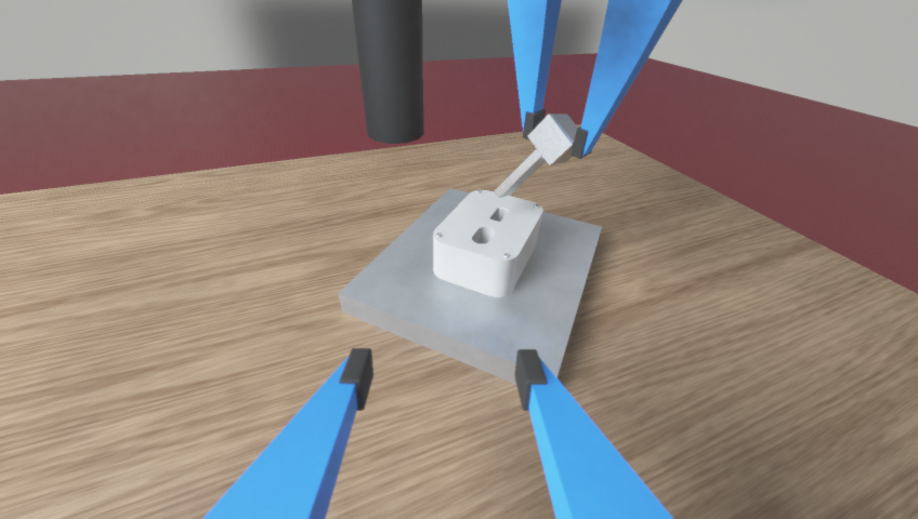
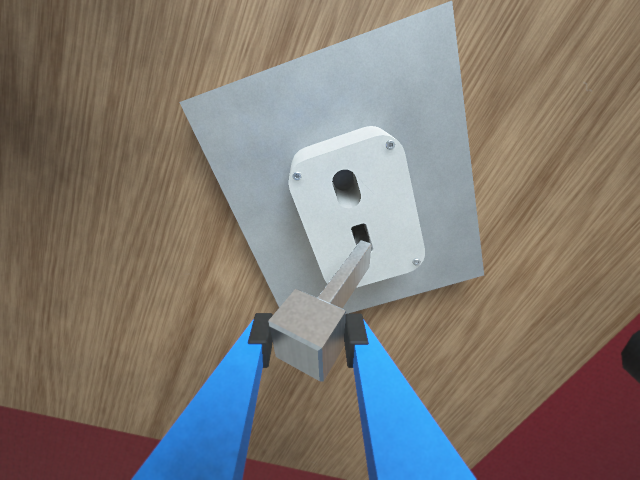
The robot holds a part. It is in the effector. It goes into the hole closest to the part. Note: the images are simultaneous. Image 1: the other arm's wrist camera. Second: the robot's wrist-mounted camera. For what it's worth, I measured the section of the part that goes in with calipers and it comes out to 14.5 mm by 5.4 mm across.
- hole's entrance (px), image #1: (499, 214)
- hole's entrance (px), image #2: (362, 239)
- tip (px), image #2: (365, 253)
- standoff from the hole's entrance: 16.0 mm
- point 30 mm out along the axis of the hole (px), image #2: (373, 272)
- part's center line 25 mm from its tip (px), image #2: (339, 290)
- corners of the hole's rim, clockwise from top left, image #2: (350, 227), (365, 223), (373, 251), (359, 255)
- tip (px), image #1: (501, 193)
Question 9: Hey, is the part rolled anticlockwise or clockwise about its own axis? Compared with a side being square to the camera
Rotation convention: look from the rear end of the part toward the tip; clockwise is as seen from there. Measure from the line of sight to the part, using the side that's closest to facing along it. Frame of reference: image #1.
clockwise
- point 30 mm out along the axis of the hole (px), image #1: (504, 171)
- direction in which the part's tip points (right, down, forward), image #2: [0.50, -0.55, 0.67]
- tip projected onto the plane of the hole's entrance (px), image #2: (360, 237)
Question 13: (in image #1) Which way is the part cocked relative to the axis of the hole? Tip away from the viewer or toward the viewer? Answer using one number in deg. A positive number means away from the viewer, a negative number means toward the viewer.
10
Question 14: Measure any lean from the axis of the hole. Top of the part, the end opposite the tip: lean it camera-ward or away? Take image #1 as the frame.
Away
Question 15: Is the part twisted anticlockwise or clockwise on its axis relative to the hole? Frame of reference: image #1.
clockwise
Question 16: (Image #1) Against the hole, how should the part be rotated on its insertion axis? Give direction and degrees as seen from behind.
Anticlockwise 20°
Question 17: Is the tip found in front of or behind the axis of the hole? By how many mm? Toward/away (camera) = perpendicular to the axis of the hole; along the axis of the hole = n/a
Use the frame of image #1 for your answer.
in front, 1.6 mm
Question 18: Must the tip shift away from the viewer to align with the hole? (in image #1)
yes
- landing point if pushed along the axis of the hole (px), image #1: (499, 215)
